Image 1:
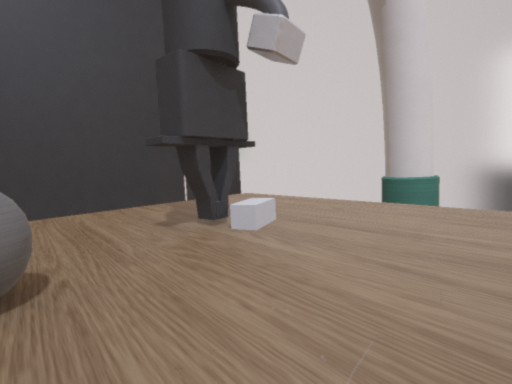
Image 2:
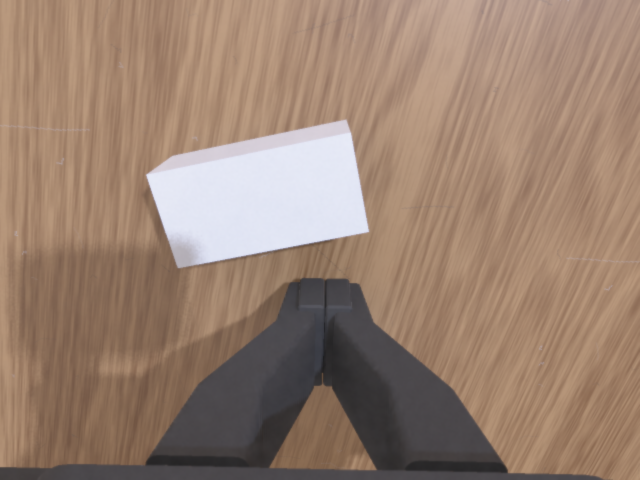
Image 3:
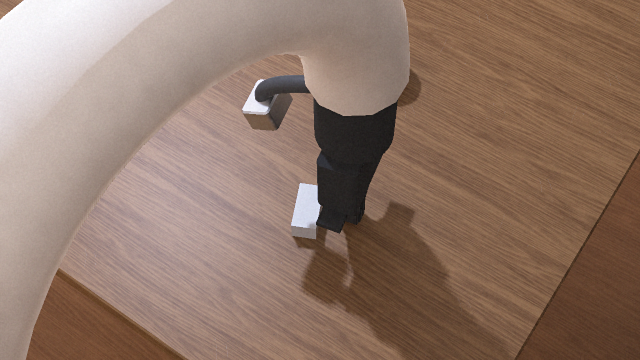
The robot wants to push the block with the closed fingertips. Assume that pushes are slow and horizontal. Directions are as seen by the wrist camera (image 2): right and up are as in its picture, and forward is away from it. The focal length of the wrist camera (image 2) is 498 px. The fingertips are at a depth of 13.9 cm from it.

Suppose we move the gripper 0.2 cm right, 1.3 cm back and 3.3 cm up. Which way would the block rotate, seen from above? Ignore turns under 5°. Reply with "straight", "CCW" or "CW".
CCW

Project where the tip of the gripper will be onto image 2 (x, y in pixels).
(332, 195)

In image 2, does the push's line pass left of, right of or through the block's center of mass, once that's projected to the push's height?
Right of it
